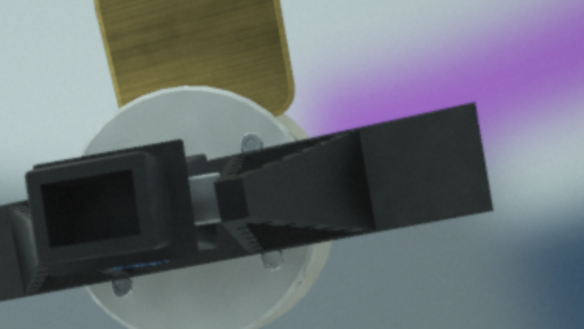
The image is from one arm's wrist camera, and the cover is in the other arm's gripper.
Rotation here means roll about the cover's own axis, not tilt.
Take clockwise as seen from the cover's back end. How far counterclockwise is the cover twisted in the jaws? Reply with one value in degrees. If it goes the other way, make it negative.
+3
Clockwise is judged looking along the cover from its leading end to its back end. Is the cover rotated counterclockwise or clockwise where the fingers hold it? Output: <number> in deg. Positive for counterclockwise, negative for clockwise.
-3
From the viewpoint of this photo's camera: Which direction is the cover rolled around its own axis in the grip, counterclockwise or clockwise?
clockwise
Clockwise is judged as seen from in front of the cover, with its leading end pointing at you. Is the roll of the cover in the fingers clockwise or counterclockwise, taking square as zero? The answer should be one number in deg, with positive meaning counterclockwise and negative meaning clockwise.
-3
